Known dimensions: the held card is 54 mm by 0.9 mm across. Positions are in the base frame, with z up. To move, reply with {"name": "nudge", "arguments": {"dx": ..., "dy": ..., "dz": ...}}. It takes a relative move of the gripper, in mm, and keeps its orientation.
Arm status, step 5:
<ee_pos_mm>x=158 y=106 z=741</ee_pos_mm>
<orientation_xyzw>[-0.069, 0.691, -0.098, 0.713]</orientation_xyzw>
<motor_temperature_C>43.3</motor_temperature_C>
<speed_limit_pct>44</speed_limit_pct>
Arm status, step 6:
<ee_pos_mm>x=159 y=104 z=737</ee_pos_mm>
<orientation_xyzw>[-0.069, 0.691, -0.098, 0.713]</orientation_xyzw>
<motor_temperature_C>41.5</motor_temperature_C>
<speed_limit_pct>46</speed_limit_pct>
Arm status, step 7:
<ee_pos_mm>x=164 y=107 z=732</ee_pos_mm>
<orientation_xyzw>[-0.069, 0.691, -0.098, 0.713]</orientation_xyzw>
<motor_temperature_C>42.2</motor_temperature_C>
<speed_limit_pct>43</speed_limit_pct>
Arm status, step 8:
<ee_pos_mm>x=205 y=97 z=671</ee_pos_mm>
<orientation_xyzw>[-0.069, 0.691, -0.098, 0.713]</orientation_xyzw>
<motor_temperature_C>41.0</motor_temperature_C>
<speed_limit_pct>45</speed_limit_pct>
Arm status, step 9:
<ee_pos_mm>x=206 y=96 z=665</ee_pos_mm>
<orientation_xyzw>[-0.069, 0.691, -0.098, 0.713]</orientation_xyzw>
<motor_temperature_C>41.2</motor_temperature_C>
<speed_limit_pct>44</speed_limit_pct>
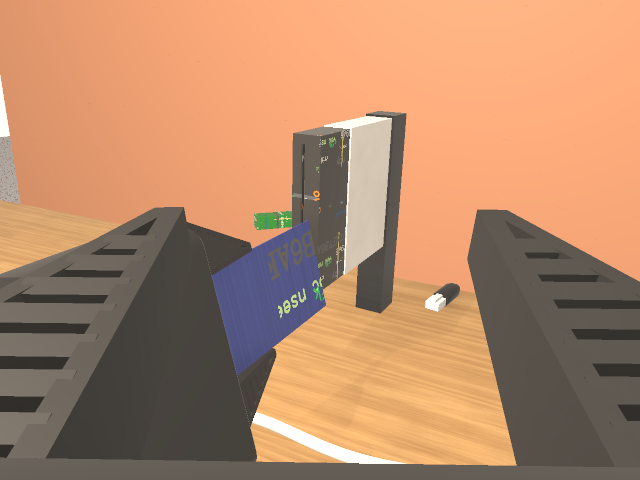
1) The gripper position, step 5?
x=158 y=106 z=741
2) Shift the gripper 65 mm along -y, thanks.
{"name": "nudge", "arguments": {"dx": 0, "dy": -65, "dz": 0}}
